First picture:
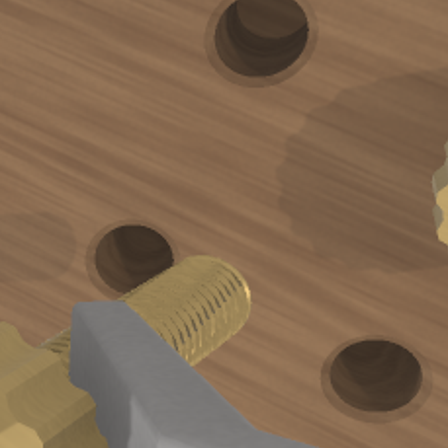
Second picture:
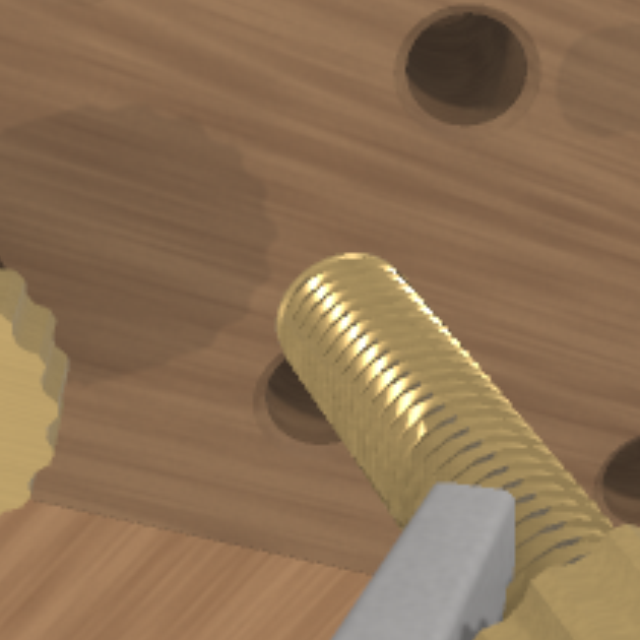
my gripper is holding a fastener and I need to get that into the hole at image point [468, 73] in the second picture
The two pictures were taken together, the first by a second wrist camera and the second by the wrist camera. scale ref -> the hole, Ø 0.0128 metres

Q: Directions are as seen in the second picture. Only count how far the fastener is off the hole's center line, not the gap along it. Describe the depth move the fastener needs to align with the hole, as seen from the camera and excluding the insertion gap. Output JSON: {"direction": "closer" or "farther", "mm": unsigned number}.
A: {"direction": "closer", "mm": 6.6}

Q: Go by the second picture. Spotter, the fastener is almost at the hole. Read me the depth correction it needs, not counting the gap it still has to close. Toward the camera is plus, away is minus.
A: +6.6 mm

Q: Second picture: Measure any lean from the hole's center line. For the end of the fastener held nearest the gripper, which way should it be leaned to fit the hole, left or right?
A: left

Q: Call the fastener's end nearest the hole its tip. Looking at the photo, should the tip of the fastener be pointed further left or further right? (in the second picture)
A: It should be pointed further right.

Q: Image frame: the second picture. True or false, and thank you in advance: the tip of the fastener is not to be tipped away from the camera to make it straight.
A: False

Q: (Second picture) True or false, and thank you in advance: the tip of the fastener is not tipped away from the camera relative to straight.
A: True

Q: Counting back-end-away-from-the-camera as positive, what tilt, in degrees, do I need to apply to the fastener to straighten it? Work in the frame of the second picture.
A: -5 degrees

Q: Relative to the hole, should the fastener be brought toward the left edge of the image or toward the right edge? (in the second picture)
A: It should be brought toward the right edge.

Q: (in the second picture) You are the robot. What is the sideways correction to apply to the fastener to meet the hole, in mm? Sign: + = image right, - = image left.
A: +16.1 mm
